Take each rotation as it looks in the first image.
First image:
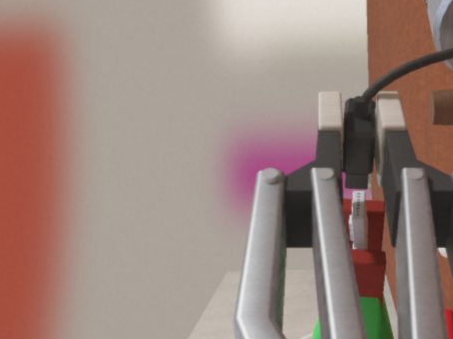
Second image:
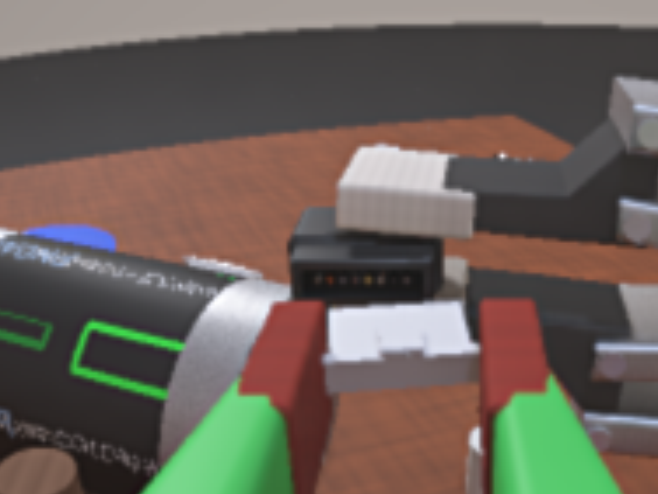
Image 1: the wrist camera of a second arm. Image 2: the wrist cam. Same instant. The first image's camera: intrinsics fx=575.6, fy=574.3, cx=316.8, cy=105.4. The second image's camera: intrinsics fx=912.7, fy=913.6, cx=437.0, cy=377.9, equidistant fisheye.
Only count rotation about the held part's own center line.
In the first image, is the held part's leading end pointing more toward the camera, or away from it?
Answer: Toward
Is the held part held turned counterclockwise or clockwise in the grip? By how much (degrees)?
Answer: 0°
